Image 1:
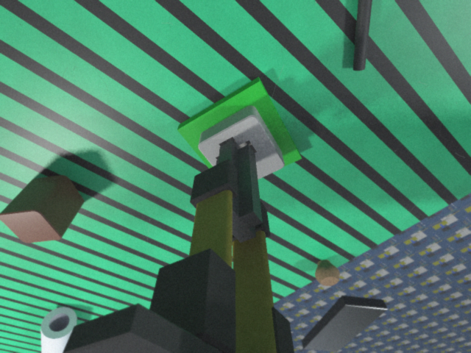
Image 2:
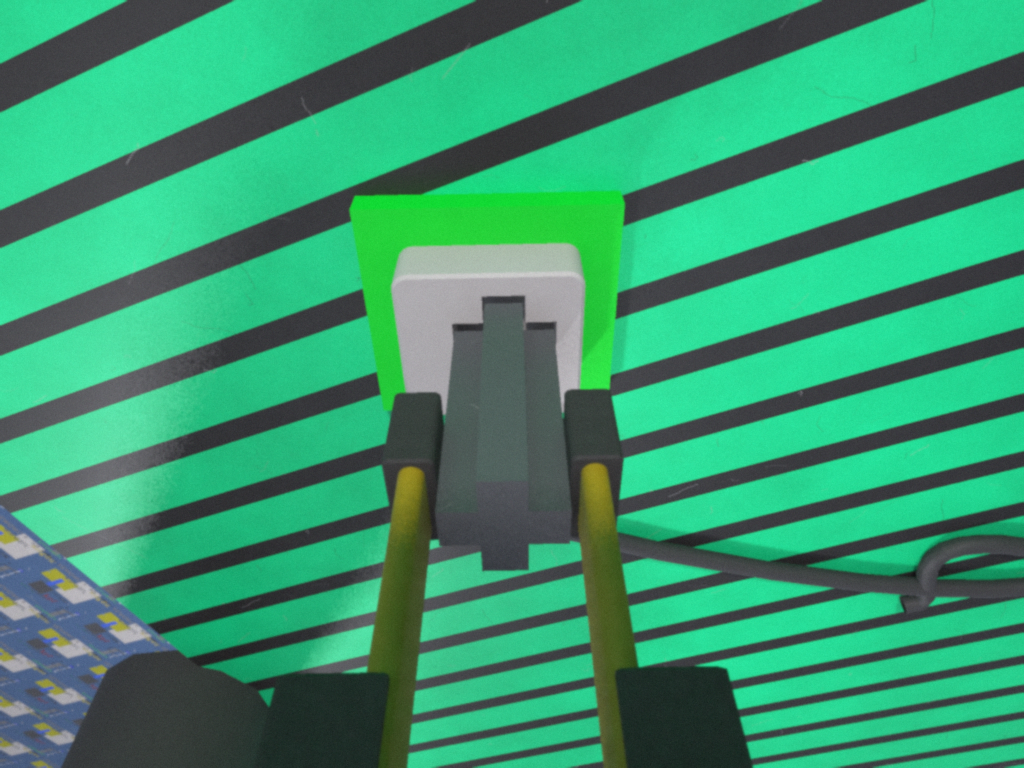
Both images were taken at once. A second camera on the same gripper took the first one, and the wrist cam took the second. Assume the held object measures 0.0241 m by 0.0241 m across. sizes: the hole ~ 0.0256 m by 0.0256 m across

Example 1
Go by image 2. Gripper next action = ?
It's lined up and straight, so guide it straight in.
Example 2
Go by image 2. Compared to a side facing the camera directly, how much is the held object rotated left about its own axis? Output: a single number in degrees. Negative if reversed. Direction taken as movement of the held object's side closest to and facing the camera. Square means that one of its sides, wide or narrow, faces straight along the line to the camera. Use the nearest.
2
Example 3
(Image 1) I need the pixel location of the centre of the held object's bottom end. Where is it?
(235, 157)
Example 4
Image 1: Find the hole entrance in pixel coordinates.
(235, 154)
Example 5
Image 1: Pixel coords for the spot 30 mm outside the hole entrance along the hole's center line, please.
(236, 184)
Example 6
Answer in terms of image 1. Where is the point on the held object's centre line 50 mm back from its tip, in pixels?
(235, 213)
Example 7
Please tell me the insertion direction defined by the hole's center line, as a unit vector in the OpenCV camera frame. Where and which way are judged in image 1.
[-0.01, -0.62, 0.79]
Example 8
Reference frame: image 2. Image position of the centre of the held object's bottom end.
(504, 345)
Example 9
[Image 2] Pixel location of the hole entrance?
(504, 340)
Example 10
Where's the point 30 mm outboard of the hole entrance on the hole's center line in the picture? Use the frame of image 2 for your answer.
(504, 419)
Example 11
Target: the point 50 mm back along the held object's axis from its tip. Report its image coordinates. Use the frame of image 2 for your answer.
(504, 495)
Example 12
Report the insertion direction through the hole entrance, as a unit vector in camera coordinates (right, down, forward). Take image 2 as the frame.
[-0.01, -0.62, 0.79]
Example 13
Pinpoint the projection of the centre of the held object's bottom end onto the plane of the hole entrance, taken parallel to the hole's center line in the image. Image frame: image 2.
(504, 339)
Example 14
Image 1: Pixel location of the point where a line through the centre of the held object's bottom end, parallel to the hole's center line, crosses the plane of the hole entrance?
(235, 155)
